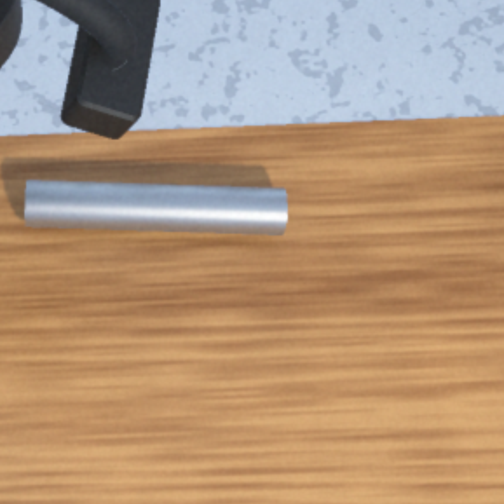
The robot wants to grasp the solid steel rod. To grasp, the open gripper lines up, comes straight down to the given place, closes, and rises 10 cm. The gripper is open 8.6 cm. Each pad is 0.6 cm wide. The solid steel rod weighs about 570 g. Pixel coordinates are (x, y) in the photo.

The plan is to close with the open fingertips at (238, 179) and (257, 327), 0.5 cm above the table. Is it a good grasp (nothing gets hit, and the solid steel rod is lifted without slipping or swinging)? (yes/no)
no
